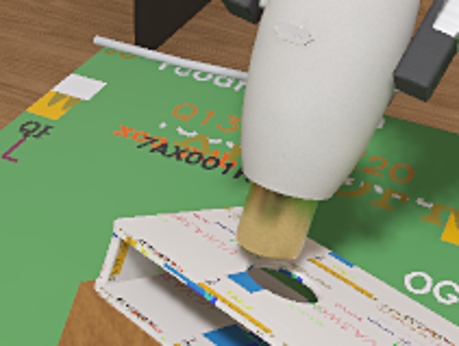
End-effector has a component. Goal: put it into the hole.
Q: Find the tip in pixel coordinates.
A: (267, 245)

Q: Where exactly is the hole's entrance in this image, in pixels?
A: (284, 281)

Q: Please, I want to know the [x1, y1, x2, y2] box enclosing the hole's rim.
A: [248, 262, 320, 302]

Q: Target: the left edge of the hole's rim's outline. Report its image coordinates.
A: (248, 266)

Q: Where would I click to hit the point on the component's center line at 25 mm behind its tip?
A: (291, 169)

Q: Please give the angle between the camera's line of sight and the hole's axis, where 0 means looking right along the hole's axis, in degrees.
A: 69

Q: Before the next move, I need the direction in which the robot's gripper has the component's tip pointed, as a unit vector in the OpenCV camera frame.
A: [-0.22, 0.87, 0.44]

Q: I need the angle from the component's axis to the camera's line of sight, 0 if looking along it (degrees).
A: 70

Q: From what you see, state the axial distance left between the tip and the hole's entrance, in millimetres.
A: 7.7

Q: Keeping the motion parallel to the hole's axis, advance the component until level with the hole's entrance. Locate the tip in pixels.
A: (257, 267)

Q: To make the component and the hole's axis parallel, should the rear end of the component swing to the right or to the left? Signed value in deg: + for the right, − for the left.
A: 5

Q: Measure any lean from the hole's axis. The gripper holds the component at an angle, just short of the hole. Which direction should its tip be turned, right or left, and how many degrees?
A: Left, 5 degrees
